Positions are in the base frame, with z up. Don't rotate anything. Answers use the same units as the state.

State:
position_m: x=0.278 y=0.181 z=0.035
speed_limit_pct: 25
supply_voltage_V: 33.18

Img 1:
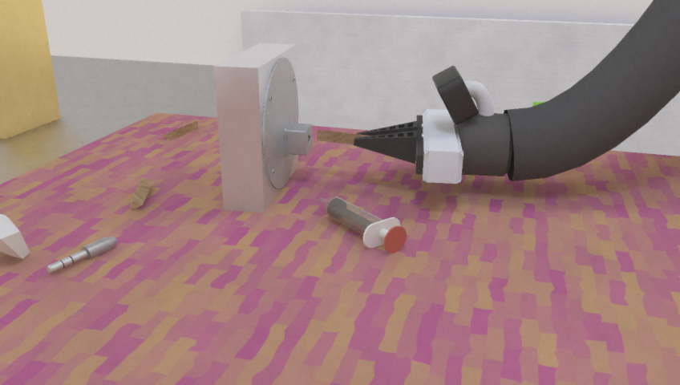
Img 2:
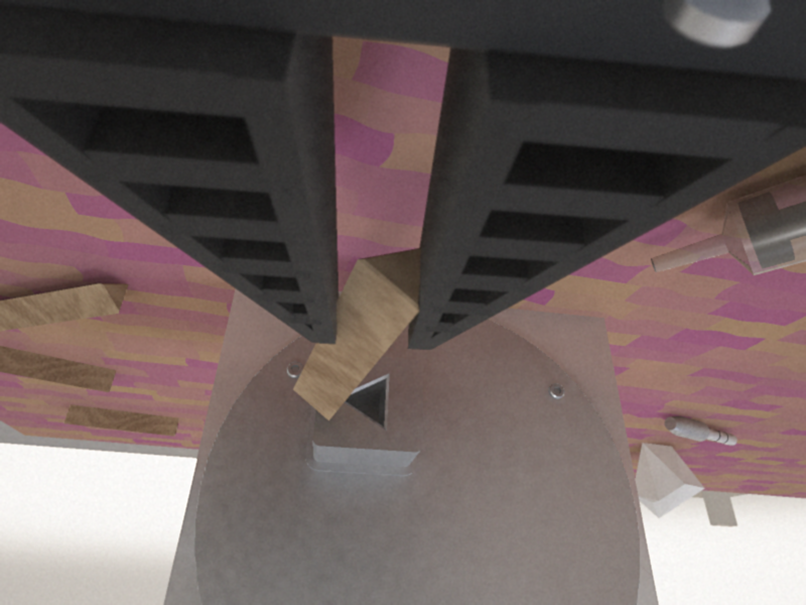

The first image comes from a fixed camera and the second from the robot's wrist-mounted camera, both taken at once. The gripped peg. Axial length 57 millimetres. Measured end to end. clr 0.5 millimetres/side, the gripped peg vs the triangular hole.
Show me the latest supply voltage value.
33.18 V
